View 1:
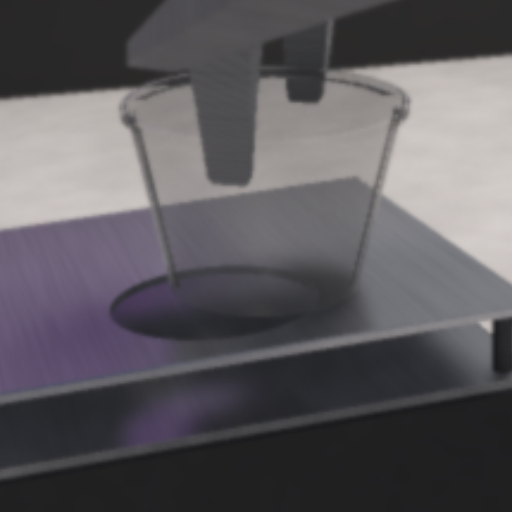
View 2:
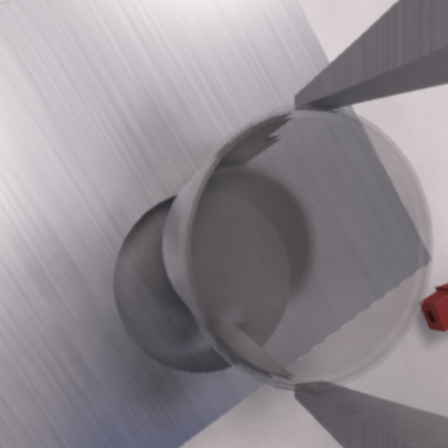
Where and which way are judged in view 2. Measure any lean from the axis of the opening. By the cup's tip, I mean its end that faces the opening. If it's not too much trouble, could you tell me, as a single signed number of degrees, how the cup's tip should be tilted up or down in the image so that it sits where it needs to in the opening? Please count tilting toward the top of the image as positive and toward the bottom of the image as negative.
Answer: -2°
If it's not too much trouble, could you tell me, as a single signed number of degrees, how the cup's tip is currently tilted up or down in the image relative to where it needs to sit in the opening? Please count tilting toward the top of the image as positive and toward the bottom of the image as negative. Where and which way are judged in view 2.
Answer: +2°
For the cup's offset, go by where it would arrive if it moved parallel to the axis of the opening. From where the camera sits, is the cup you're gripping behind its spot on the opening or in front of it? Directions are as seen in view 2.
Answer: Behind
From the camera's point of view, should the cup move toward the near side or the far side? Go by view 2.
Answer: Toward the near side.
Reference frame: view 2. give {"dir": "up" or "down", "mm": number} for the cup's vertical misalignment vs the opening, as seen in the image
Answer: {"dir": "up", "mm": 9.9}
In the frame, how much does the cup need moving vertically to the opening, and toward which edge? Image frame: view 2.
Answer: 9.9 mm, toward the bottom edge
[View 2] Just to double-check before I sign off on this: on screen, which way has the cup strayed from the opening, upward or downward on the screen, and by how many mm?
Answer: Upward, 9.9 mm
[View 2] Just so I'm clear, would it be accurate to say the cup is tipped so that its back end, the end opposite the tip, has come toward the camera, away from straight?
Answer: No
